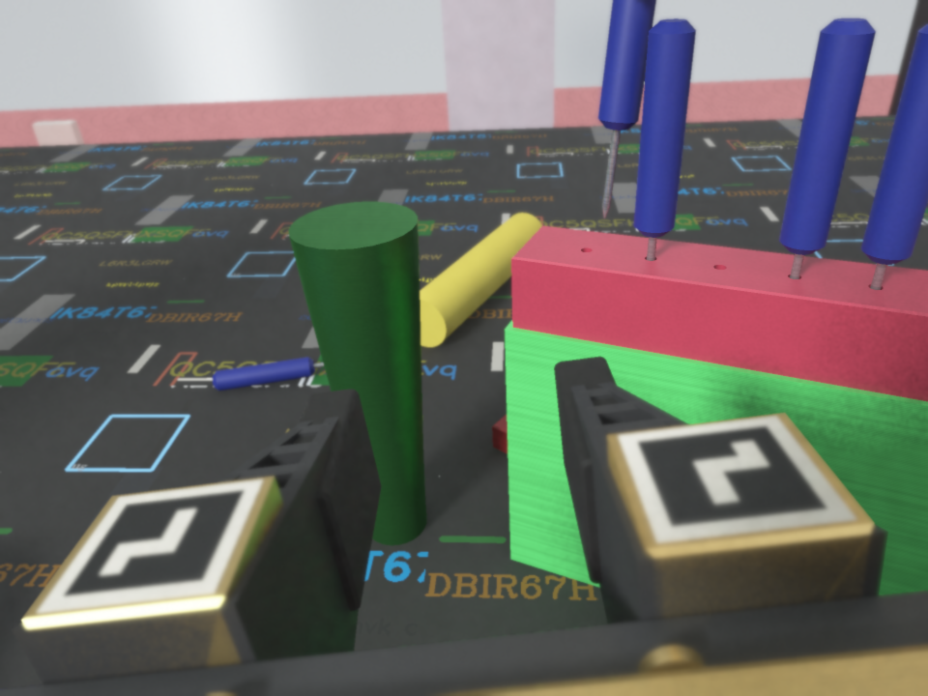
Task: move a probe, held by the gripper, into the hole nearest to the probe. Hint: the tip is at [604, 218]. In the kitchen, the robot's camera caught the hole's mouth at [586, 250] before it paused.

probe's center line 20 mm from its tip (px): [615, 137]
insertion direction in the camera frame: [0.05, 0.85, 0.52]
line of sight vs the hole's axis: 66°
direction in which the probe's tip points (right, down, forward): [-0.04, 0.89, 0.45]
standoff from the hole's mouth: 7.6 mm
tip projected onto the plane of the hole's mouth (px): [603, 245]
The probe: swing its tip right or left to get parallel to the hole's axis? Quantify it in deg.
5° right
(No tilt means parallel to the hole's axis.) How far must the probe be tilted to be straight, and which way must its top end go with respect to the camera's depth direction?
6 degrees, top end toward the camera
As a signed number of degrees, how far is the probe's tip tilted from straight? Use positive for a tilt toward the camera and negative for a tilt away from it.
+6°
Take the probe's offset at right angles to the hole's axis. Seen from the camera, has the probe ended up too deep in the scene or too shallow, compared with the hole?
Too deep
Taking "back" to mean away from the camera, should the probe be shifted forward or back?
forward
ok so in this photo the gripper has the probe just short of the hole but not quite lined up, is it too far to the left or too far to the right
too far to the right
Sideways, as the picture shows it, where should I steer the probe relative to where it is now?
Further left
